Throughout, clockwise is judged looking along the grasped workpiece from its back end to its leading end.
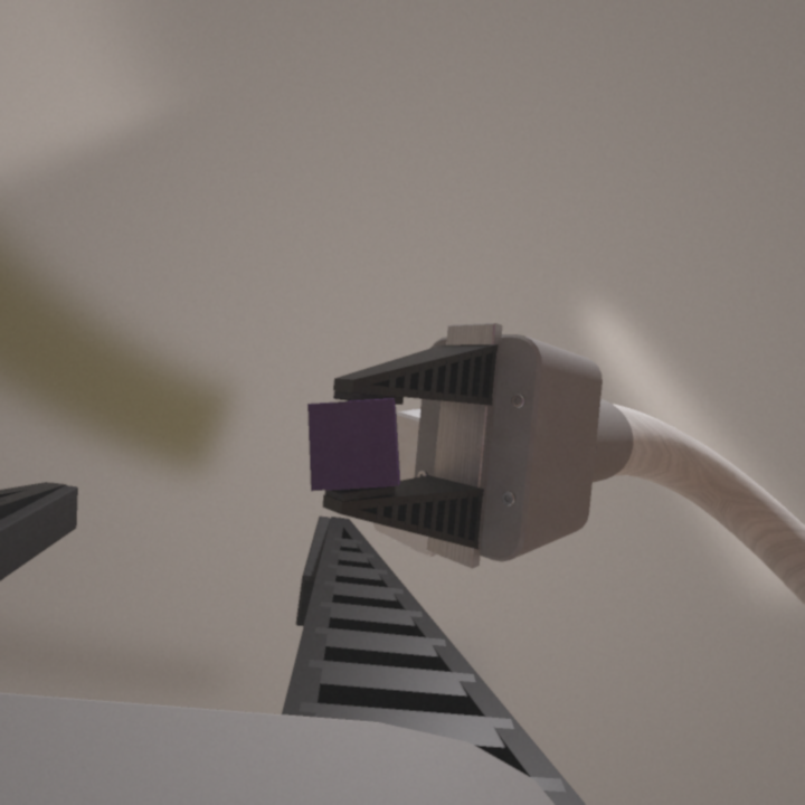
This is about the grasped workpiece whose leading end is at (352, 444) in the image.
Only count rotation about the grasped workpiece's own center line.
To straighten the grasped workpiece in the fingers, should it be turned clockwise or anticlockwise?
anticlockwise

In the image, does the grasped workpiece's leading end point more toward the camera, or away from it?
toward

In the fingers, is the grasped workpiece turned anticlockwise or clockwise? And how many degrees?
clockwise, 9 deg
